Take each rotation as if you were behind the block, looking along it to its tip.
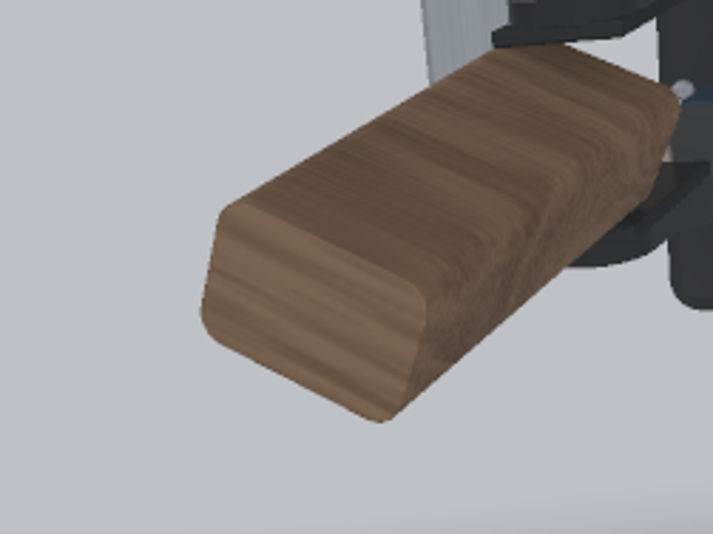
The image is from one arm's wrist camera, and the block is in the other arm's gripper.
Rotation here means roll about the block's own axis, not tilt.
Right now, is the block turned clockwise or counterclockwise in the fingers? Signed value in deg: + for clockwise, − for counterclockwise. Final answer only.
-25
